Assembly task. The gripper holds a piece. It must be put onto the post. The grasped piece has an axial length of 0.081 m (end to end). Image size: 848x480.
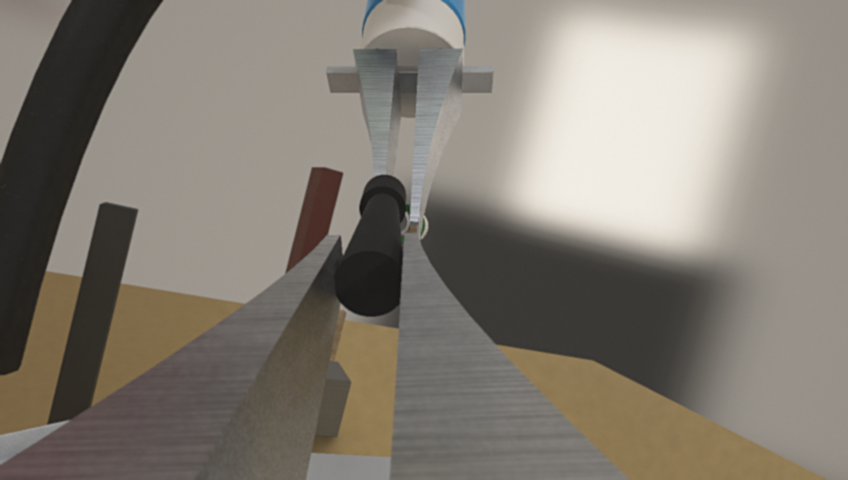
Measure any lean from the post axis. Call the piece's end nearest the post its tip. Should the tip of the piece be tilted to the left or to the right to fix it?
The tip should be tilted to the right.
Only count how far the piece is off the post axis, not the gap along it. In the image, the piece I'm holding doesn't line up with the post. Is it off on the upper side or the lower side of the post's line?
upper
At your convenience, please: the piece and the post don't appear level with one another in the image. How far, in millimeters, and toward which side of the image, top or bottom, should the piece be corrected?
Toward the bottom, 10.3 mm
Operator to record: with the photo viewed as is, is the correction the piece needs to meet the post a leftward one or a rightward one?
Rightward
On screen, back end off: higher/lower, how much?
Lower, 20.5°
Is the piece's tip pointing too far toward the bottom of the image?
No
